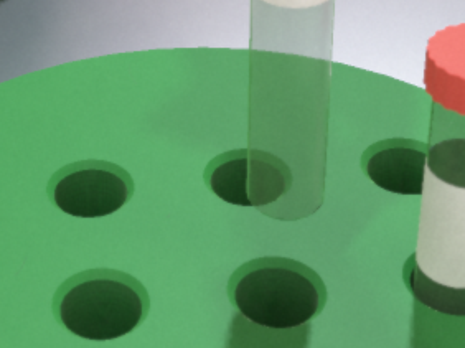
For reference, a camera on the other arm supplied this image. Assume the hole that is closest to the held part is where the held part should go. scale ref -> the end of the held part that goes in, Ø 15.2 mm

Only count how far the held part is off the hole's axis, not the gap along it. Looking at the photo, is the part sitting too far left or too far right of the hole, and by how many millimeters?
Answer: Too far right, 1.1 mm
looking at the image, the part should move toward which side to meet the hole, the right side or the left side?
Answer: the left side
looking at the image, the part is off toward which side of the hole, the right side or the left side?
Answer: the right side
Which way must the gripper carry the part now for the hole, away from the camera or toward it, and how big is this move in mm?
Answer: Toward the camera, 6.3 mm.
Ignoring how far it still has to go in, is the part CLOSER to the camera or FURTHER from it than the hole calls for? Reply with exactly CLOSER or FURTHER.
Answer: FURTHER
